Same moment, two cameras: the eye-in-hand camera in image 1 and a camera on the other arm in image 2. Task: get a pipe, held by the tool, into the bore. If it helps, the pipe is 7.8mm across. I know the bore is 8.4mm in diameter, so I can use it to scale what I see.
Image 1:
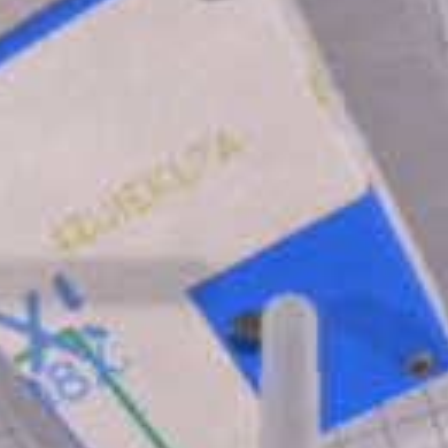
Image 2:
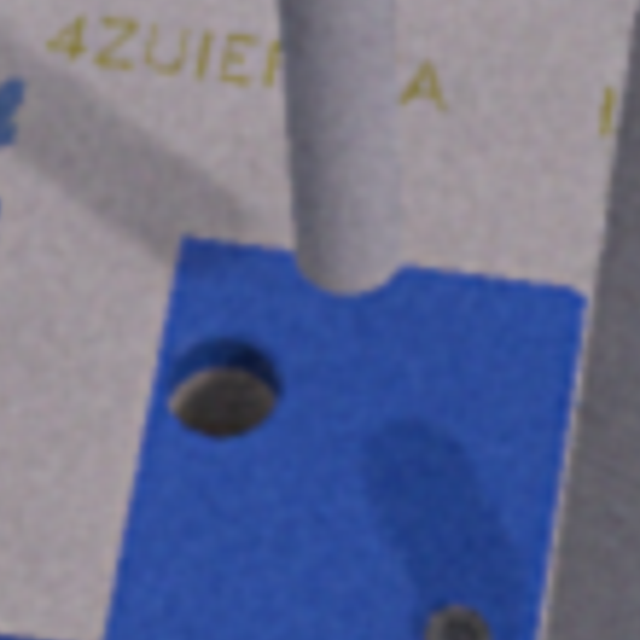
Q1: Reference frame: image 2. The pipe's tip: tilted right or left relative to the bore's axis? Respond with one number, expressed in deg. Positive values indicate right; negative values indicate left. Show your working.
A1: Tip at (348, 250)
20 mm back along its center line: (339, 69)
If it were straight, that would be at (348, 99)
The difference has a component of 8.0 px left
At about 14.79 px/mm, that's 8.0 / 14.79 = 0.5 mm
Its tail end leans asin(0.5 / 20) = 1° that way, so its tip points right
Final answer: 1
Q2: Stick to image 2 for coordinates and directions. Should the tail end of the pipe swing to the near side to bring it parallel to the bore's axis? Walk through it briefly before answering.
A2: If it were straight, the pipe would be seen about 31° from end-on
It's seen about 38° from end-on
Its tail end leans 38 - 31 = 7° to the far side, so its tip points to the near side
Final answer: yes
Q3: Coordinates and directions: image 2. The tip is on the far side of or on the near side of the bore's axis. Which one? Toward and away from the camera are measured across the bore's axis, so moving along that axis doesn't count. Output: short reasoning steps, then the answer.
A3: Image 2: tip at (348, 250), bore at (221, 384)
Image 1: tip at (289, 318), bore at (253, 335)
Let g be the gap along the axis, d the offset away from image 2's camera, and s the offset to the right in image 2
s ≈ 9.5 mm
In image 2 it looks 9.1 mm out along the axis: 0.48 g + 0.88 d - 0.03 s = 9.1
In image 1 it looks -1.5 mm out along the axis: 0.57 g - 0.69 d - 0.44 s = -1.5
Solving: g = 10.6 mm, d = 4.9 mm
Final answer: far side
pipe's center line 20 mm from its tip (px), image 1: (289, 395)
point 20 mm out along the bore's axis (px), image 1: (264, 416)
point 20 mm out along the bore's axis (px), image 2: (213, 245)
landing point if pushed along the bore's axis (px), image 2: (348, 323)
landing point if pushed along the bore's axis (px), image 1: (282, 277)
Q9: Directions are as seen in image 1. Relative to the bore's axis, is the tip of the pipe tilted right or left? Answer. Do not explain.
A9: right
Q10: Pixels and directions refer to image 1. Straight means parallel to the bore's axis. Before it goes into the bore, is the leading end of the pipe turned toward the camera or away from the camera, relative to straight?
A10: away
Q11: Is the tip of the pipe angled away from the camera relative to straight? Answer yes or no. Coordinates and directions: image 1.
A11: yes
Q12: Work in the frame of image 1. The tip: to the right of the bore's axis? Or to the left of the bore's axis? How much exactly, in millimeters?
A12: right, 5.6 mm
